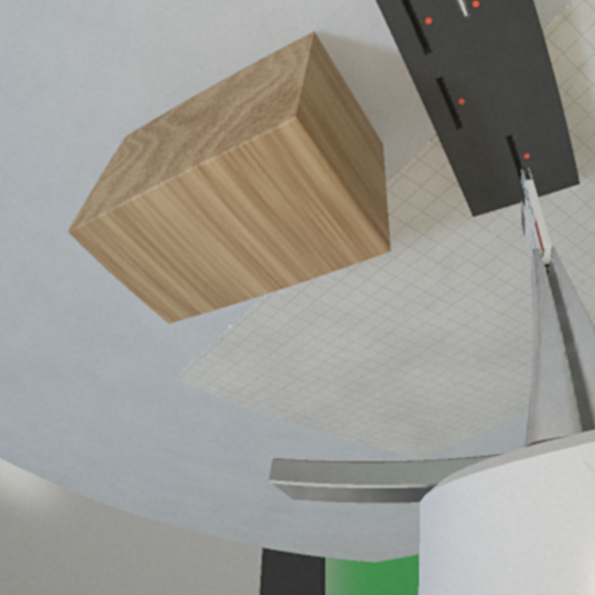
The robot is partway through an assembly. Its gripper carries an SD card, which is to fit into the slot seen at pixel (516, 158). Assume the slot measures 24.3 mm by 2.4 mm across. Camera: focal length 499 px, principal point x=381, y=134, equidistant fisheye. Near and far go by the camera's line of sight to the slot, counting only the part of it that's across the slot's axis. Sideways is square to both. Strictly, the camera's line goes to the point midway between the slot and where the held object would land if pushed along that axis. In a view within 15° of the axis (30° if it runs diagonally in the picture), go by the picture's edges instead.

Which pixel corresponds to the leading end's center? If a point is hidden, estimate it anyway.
x=524, y=196
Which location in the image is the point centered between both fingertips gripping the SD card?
x=541, y=262
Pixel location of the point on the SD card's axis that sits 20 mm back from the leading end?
x=537, y=243
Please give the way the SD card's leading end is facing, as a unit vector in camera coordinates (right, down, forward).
[0.03, -0.58, 0.81]
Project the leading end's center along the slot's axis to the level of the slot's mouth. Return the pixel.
x=503, y=120
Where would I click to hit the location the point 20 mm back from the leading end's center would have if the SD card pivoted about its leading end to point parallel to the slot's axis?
x=536, y=243
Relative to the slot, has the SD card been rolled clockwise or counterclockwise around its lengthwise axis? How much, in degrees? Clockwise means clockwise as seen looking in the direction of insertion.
Clockwise, 14 deg
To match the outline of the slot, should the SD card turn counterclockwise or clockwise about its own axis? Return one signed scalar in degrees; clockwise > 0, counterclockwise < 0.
-14
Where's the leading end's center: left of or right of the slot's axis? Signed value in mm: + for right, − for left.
-1
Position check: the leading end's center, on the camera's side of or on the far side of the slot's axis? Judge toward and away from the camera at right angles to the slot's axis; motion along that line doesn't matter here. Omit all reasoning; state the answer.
Camera's side
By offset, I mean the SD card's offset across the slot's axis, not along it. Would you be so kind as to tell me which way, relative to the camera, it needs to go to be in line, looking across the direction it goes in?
Away from the camera
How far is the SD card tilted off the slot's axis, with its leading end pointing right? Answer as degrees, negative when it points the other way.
0
